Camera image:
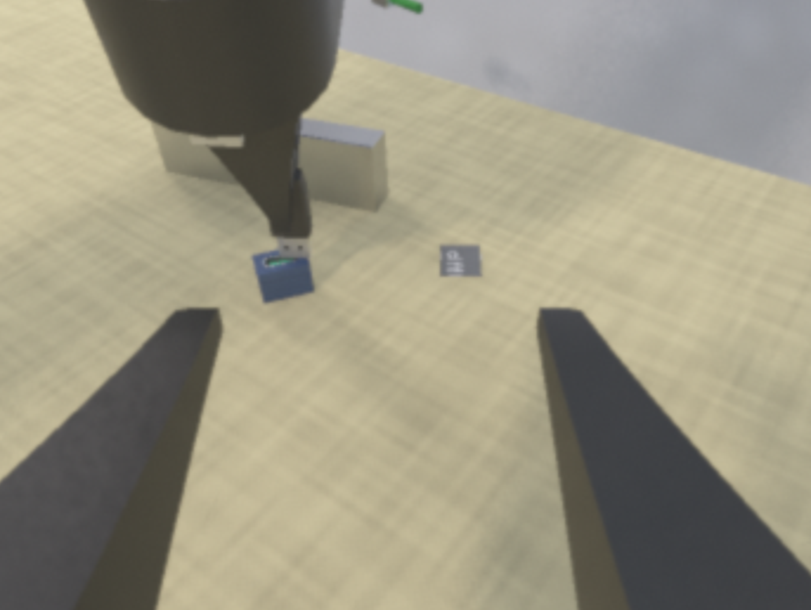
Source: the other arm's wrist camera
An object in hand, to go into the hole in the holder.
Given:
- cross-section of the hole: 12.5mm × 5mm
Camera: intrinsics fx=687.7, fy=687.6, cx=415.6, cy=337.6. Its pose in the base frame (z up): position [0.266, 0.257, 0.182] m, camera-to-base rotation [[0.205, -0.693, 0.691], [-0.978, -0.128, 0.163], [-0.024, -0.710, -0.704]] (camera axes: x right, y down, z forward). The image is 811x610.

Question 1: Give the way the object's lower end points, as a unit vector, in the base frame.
[0.10, 0.06, -0.99]
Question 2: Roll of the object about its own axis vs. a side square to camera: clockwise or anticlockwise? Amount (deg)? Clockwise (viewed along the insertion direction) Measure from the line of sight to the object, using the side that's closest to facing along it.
Can't tell exactly from this view: somewhere between 36.0° clockwise and 6.0° clockwise. I'd look again from closer, or from another side.
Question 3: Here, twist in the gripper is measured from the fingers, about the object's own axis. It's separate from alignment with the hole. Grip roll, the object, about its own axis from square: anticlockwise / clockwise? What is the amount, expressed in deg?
Hard to tell from this view: somewhere between 12.0° clockwise and 18.0° anticlockwise. I'd look again from closer, or from another side.
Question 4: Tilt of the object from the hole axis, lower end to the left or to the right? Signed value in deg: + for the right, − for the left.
-0.5
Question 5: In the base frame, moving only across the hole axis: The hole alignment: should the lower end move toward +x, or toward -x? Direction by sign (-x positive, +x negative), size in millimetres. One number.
3
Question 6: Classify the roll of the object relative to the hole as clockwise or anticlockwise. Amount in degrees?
Can't tell exactly from this view: probably between 25.0° clockwise and 5.0° anticlockwise. A closer look or another angle would help.
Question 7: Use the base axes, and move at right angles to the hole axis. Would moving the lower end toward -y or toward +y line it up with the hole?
+y
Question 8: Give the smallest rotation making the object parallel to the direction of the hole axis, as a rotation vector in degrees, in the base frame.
[-3, 6, 0]
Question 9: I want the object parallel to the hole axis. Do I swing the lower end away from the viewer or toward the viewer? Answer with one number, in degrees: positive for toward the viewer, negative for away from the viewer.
6.5
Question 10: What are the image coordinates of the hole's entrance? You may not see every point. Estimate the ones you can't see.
(280, 259)
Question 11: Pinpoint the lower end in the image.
(296, 254)
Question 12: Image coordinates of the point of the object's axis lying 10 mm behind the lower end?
(292, 235)
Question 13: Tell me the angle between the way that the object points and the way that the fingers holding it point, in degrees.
12.3
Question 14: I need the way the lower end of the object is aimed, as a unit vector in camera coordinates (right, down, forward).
[-0.01, 0.63, 0.78]
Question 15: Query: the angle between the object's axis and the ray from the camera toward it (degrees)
46.7
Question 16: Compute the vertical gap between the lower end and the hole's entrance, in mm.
1
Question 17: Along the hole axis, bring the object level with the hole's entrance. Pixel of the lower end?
(296, 255)
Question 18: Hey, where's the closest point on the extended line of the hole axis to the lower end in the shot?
(280, 258)
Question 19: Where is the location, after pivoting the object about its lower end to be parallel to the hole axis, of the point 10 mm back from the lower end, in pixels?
(292, 233)
